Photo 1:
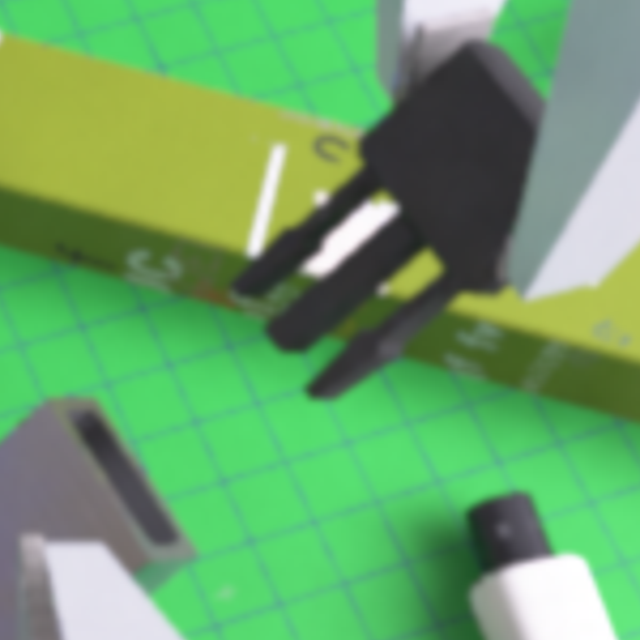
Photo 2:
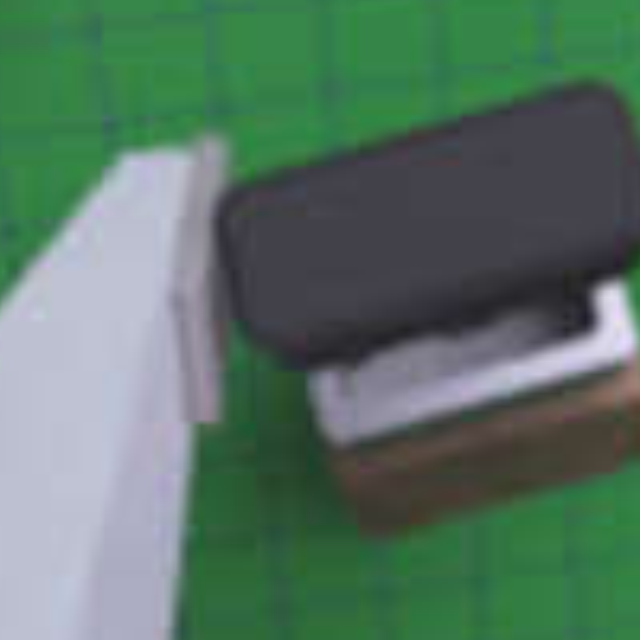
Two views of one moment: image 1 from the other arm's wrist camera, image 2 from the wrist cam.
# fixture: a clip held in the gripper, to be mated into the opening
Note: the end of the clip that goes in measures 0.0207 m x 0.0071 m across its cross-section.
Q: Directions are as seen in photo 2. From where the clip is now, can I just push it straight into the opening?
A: Yes. It's lined up and straight, so guide it straight in.
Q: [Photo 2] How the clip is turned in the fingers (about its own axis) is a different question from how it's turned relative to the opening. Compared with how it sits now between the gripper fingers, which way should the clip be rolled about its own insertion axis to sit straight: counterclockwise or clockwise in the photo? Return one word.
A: clockwise
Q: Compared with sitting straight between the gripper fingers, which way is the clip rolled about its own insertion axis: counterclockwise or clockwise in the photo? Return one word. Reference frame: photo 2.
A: counterclockwise
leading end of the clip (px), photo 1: (281, 343)
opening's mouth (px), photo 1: (122, 476)
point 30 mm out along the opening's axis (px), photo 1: (286, 334)
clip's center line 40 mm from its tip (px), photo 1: (526, 130)
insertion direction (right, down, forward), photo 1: [-0.63, 0.62, 0.46]
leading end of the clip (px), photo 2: (457, 286)
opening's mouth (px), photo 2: (462, 321)
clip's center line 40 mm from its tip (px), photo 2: (437, 219)
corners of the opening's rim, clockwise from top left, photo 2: (318, 309), (576, 232), (607, 333), (346, 412)
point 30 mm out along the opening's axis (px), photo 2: (452, 286)
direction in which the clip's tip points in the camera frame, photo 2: [0.01, 0.24, 0.97]
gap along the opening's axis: 28.7 mm
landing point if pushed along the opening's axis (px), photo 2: (467, 319)
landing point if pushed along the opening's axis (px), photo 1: (124, 478)
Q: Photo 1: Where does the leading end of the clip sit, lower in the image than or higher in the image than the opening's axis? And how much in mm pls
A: lower, 0.4 mm
